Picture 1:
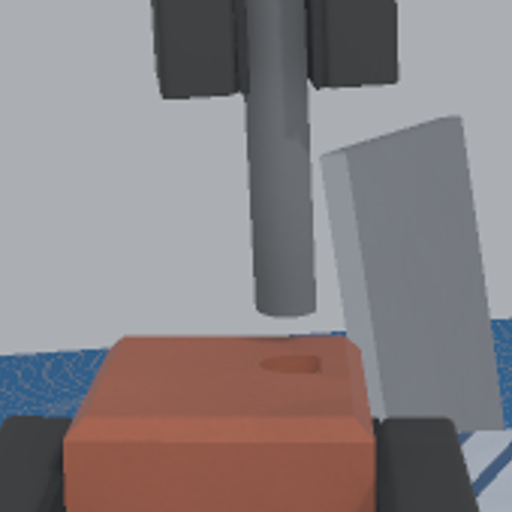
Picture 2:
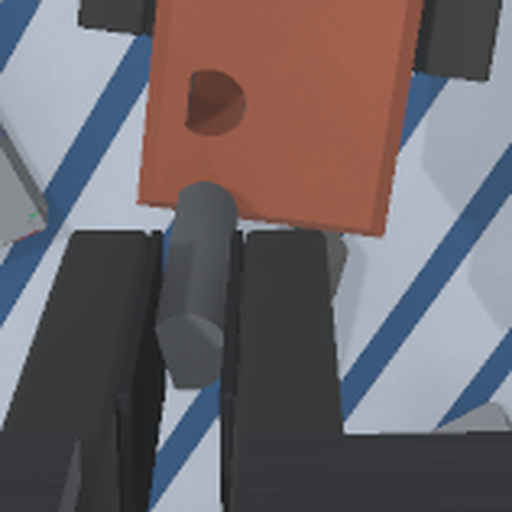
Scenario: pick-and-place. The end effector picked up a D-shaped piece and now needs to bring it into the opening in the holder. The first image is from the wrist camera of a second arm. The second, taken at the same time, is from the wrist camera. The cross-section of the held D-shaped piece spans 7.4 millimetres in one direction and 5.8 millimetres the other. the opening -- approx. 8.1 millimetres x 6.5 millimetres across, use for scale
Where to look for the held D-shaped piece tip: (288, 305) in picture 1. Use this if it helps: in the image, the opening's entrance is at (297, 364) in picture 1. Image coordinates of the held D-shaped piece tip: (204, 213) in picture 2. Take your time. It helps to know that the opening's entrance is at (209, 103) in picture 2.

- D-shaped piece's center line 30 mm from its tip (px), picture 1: (276, 41)
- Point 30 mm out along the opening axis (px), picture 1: (297, 77)
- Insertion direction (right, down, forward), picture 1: [0.00, 0.98, 0.19]
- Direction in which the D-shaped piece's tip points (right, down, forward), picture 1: [0.04, 0.94, 0.34]
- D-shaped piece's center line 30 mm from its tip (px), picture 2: (192, 312)
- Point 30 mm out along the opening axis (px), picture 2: (179, 227)
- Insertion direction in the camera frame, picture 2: [0.06, -0.35, 0.93]
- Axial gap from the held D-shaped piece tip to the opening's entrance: 0.004 m
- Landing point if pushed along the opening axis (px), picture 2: (207, 198)
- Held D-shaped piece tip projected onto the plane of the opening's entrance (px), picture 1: (288, 338)

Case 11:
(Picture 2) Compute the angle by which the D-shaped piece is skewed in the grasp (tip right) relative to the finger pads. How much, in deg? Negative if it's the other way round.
0

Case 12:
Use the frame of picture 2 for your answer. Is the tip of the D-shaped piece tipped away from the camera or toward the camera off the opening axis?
Away

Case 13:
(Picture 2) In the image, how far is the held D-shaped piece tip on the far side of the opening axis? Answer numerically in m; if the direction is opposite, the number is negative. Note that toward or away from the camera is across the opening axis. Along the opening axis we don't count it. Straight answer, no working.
0.012

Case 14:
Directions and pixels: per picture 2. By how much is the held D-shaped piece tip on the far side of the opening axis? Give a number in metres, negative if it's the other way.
0.012

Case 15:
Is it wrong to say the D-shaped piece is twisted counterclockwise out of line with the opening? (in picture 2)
No

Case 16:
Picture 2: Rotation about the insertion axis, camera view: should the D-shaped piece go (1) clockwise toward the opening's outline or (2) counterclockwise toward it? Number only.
1

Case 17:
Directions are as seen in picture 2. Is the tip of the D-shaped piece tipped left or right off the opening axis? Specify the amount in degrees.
Left, 1 degree
